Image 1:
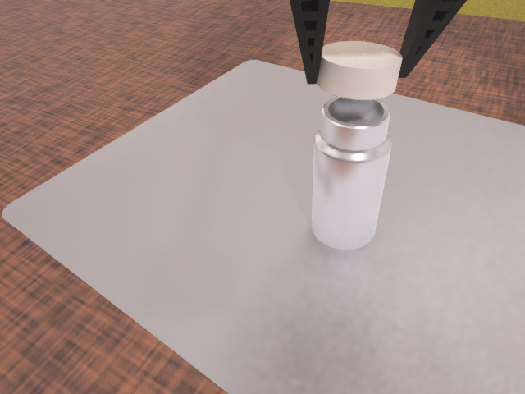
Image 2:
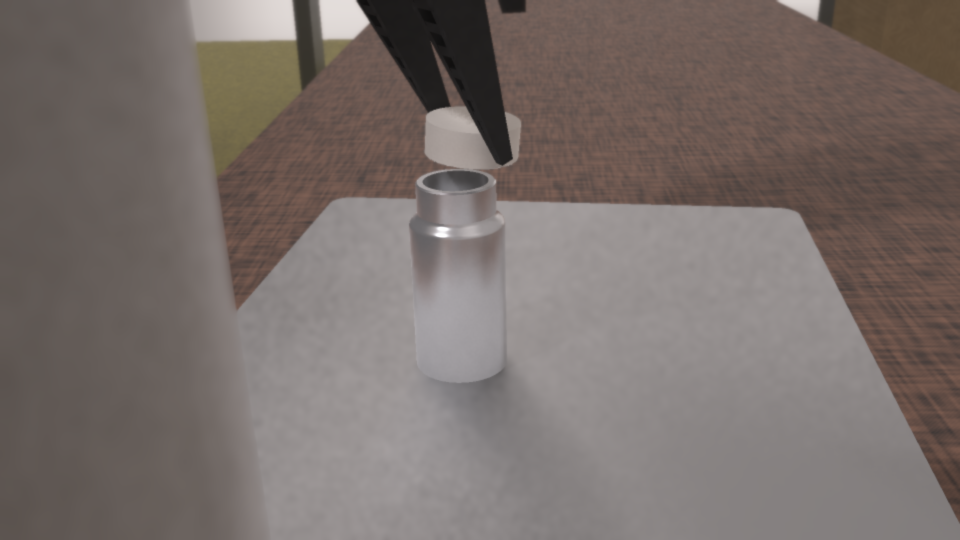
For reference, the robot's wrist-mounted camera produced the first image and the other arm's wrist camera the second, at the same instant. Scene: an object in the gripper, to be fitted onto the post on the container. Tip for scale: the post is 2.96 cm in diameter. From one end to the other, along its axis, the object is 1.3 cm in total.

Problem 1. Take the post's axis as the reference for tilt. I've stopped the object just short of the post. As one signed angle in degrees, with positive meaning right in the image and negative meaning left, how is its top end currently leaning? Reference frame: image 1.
3°

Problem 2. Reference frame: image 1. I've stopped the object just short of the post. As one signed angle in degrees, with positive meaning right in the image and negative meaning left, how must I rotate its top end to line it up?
-3°

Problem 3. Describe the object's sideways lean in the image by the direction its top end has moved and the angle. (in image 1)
Right, 3°

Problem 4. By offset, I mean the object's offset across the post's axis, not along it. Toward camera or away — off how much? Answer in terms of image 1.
6.6 mm away from the camera.

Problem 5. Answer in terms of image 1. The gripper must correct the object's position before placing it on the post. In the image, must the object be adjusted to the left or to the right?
To the right

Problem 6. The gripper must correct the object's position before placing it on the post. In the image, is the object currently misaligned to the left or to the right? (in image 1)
To the left

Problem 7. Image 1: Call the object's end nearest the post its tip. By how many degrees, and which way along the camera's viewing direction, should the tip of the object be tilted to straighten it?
4° away from the camera

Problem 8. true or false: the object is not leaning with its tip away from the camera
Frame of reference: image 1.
true
